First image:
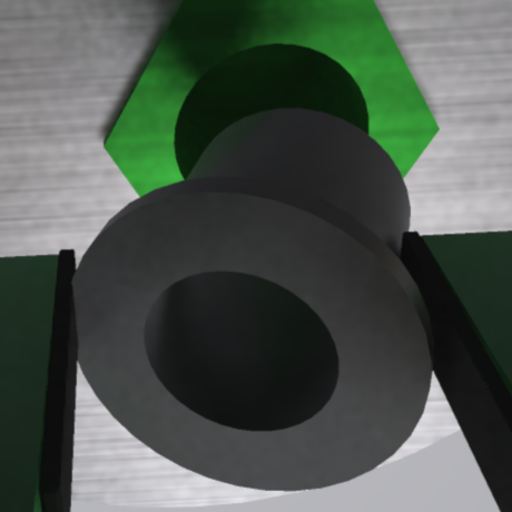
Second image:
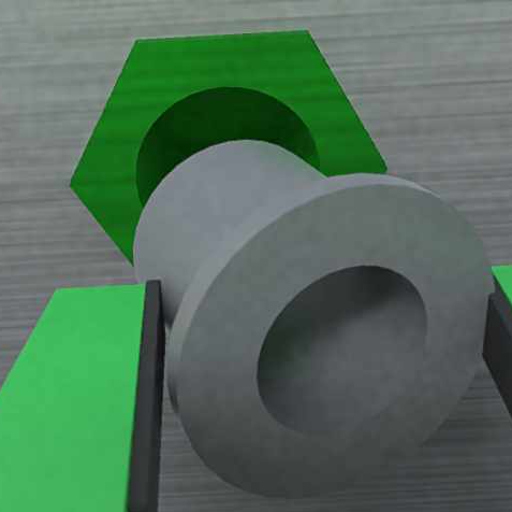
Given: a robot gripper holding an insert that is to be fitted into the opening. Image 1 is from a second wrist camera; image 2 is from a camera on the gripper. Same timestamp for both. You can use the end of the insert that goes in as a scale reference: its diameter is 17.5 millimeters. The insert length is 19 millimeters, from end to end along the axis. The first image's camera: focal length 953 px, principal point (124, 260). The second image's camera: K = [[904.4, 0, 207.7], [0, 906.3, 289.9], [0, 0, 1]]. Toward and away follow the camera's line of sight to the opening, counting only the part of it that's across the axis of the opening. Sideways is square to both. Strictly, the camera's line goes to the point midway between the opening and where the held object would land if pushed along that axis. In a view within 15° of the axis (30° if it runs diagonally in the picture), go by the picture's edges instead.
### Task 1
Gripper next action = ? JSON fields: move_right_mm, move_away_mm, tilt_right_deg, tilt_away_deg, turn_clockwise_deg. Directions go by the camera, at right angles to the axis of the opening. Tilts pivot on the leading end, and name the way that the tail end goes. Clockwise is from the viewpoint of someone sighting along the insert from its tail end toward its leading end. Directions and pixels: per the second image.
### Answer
{"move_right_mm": 0.0, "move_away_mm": 0.1, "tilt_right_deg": -21, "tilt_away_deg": 1, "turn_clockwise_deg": 0}
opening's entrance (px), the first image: (271, 138)
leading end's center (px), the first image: (296, 210)
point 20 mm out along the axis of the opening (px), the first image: (310, 249)
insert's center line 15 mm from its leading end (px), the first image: (253, 318)
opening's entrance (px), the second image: (228, 177)
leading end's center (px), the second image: (233, 241)
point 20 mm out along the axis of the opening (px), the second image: (236, 279)
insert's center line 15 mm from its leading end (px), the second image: (316, 324)
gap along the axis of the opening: 14 mm
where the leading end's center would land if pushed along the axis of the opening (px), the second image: (227, 176)
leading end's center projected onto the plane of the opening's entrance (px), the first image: (271, 139)

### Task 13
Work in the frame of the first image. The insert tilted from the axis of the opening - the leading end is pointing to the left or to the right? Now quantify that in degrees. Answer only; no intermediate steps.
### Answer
right, 20°
